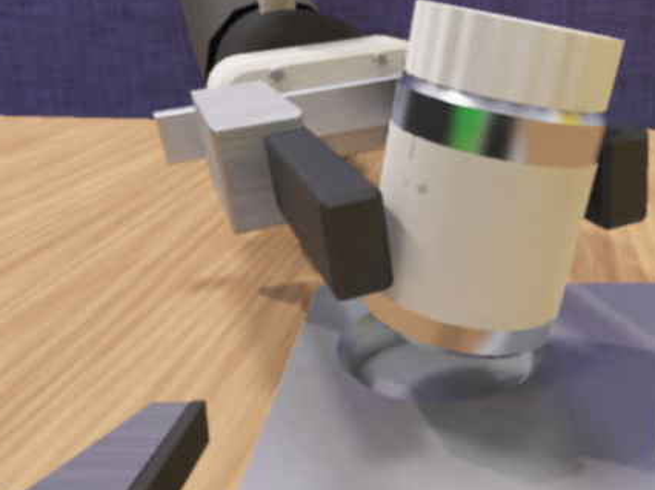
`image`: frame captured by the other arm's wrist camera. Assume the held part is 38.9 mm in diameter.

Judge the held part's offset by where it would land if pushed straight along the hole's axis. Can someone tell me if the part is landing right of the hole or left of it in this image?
It's landing right of it.
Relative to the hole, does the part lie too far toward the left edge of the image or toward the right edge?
It lies too far toward the right edge.
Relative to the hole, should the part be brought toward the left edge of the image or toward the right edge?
It should be brought toward the left edge.
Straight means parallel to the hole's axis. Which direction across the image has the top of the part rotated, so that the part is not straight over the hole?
Right
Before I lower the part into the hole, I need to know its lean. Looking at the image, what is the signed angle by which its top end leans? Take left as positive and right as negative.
-11.0°
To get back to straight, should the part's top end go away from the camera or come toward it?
Toward
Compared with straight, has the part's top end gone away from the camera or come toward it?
Away
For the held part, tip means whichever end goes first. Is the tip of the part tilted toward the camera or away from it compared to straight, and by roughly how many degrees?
Toward the camera, 2.2°
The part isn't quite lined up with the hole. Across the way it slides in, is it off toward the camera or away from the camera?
toward
